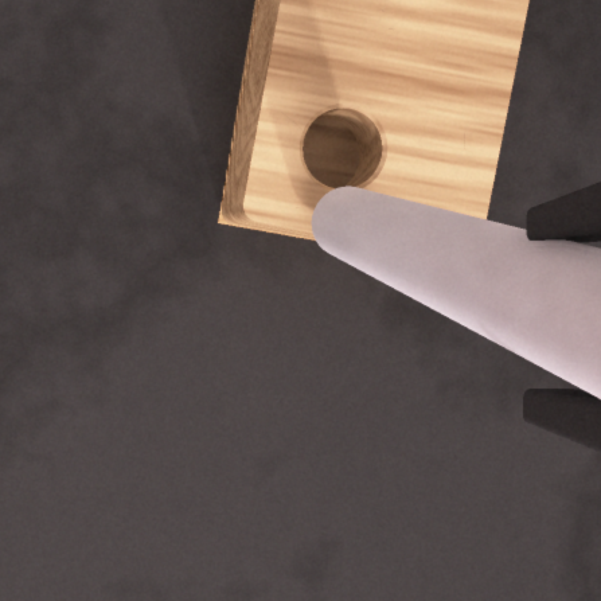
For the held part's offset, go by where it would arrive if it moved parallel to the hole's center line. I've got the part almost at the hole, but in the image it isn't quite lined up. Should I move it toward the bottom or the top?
top

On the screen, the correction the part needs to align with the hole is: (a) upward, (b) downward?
(a) upward

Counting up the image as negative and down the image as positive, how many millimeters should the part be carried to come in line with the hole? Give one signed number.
-14 mm

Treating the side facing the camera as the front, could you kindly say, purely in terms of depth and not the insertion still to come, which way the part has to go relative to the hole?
Toward the back

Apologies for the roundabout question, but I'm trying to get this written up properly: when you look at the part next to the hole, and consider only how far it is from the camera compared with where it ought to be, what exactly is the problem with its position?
It's too close to the camera

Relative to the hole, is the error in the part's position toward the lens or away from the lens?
Toward the lens

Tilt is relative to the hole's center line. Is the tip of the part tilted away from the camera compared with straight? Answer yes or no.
yes

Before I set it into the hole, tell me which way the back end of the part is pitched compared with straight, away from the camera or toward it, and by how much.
Toward the camera by 2°

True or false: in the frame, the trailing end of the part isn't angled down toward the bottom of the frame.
False

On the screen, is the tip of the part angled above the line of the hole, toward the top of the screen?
Yes
